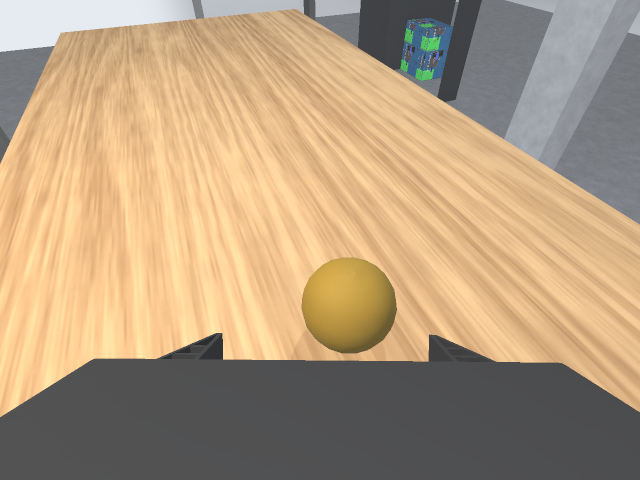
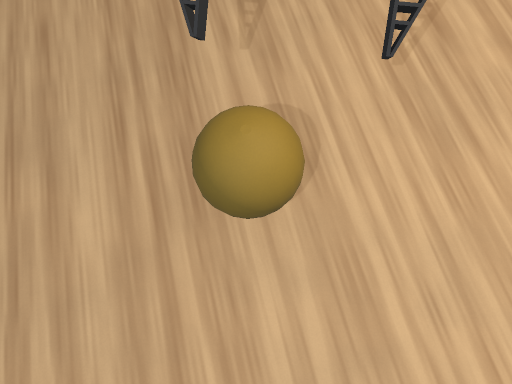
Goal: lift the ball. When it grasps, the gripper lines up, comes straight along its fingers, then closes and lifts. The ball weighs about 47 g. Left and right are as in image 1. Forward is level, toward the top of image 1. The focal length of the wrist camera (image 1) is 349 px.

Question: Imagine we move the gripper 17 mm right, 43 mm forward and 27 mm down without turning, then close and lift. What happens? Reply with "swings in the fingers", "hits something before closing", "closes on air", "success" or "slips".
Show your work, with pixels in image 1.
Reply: Open fingertips: [278, 303] and [431, 304]
Their height above the table: 29 mm
Way in: clear.
The fingers overlap it by 23 mm from their tips.
Width at the pads: 52 mm
Once gripped, the pads press on it head-on.
Weight: about 47 g
Center of mass: [348, 304]
The pads can hold that.
Answer: success

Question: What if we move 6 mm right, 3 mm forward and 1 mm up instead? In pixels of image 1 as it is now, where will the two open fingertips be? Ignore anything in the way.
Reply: [237, 344] and [441, 346]

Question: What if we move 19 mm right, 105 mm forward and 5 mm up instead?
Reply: [285, 191] and [423, 191]

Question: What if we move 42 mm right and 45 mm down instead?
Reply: [324, 396] and [494, 397]

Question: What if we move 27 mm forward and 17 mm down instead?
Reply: [240, 318] and [409, 319]

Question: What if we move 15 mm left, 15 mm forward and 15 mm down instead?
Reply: [203, 338] and [382, 340]

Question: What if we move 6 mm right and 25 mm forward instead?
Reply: [245, 303] and [428, 304]

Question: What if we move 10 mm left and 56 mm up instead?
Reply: [153, 263] and [435, 264]
